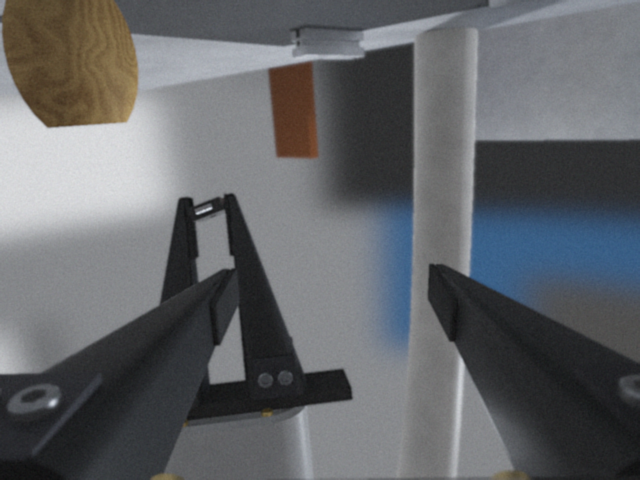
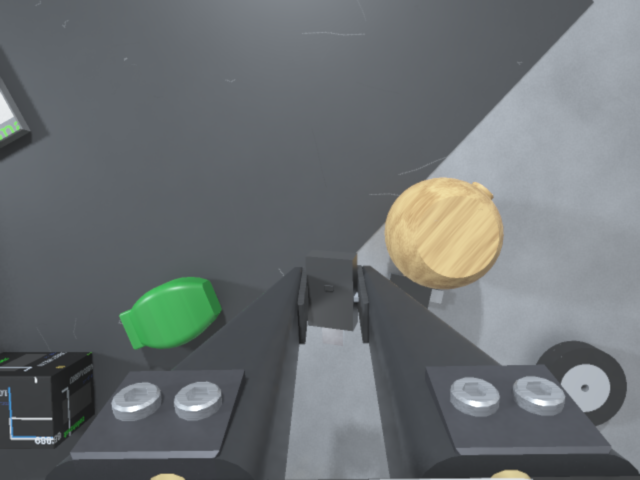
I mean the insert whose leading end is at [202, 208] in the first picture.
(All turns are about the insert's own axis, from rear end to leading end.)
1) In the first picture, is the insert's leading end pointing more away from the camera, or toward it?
Toward
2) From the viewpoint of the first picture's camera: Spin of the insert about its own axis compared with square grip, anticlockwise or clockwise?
Anticlockwise
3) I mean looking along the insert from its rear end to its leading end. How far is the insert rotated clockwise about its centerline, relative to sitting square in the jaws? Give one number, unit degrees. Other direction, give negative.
17
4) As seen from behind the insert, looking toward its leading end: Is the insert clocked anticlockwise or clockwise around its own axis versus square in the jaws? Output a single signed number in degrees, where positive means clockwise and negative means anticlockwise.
17
